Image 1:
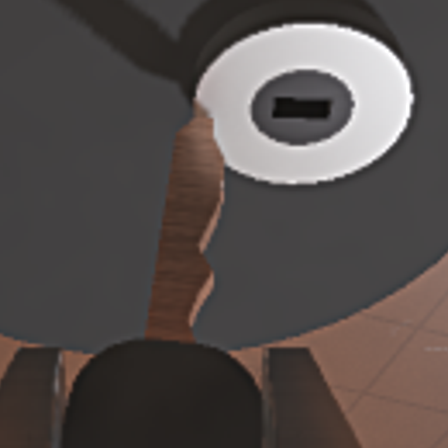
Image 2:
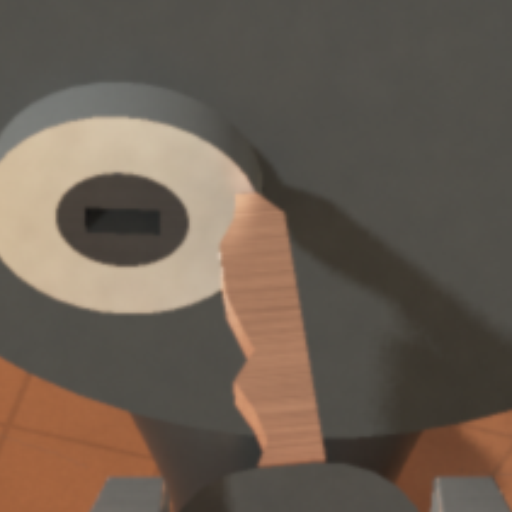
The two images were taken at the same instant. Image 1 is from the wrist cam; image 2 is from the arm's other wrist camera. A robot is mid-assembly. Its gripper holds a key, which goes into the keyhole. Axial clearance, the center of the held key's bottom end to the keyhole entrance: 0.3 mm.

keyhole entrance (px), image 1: (302, 108)
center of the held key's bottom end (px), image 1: (204, 125)
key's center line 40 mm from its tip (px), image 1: (165, 420)
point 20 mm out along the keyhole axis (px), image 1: (316, 237)
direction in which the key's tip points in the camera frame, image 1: [0.12, -0.73, 0.68]
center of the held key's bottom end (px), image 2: (246, 204)
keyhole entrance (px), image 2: (122, 220)
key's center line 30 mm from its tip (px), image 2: (283, 461)
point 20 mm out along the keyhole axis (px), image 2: (105, 391)
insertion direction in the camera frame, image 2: [0.00, -0.70, 0.71]
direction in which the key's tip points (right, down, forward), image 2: [-0.12, -0.67, 0.74]
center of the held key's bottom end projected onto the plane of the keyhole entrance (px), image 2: (246, 202)
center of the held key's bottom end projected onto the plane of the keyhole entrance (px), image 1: (204, 123)
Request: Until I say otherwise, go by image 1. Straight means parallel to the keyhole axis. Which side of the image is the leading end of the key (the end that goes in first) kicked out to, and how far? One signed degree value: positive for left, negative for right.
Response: -7°
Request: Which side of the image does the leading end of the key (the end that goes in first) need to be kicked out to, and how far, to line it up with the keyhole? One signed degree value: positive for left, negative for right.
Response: 7°
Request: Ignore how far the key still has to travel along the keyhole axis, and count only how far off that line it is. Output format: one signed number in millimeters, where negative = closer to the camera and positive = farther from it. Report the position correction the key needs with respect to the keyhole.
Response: -1.3
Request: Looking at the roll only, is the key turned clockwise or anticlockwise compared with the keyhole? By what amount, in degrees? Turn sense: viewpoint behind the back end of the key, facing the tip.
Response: anticlockwise, 3°
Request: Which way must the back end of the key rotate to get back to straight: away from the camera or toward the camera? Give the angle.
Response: Toward the camera, 2°
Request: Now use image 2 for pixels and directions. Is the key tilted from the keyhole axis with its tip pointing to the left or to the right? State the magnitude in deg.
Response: left, 7°
